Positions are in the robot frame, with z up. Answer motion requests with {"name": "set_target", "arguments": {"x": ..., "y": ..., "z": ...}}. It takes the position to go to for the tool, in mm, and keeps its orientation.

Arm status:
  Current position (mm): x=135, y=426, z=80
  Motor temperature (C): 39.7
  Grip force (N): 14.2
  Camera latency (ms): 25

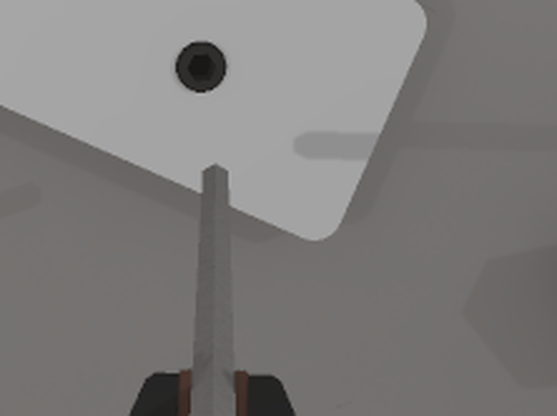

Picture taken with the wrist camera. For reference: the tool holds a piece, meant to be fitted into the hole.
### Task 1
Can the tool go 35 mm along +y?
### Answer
{"name": "set_target", "arguments": {"x": 135, "y": 461, "z": 80}}
